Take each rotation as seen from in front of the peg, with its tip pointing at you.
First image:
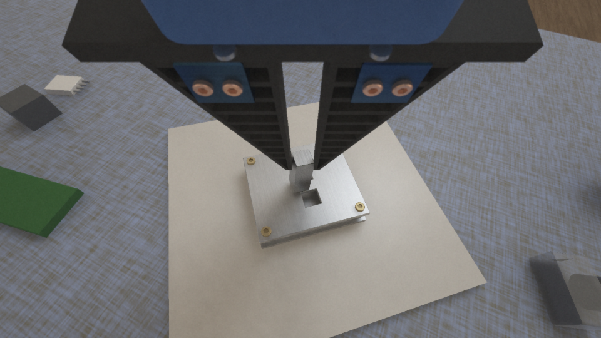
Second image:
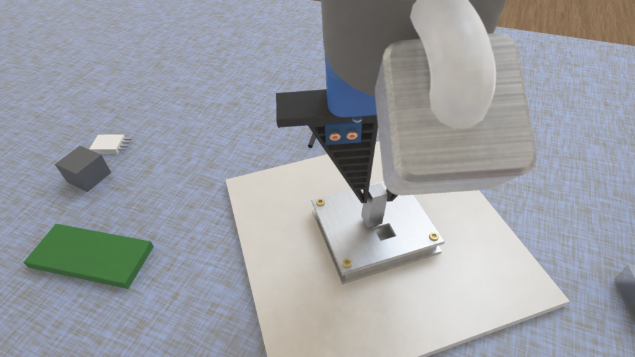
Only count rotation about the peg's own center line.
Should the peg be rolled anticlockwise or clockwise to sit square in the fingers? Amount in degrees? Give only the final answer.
Anticlockwise, 17°
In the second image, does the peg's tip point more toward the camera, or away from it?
Away
